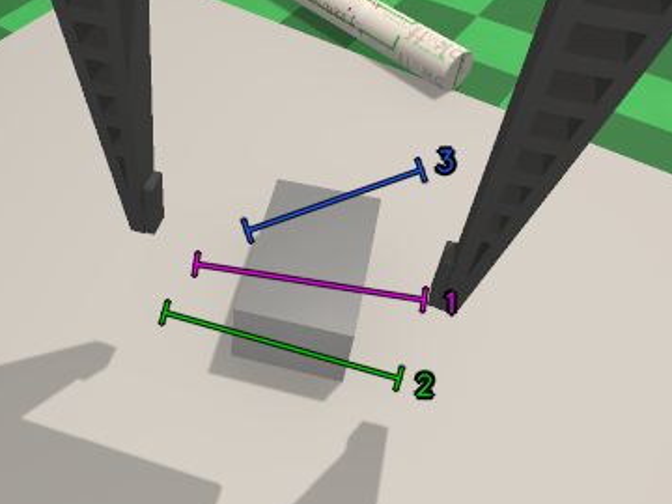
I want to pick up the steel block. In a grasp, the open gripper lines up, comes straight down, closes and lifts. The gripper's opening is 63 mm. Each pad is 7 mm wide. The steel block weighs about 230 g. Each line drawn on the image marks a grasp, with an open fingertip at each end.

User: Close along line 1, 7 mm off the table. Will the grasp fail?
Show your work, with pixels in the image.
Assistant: Open fingertips: (196, 264) and (424, 299)
Way in: clear.
The fingers overlap it by 13 mm from their tips.
Width at the pads: 29 mm
Once gripped, the pads press on it about 5° from head-on.
Weight: about 230 g
Center of mass: (308, 274), 1 mm horizontally from the middle of where it's gripped
The pads can hold that.
Answer: No.
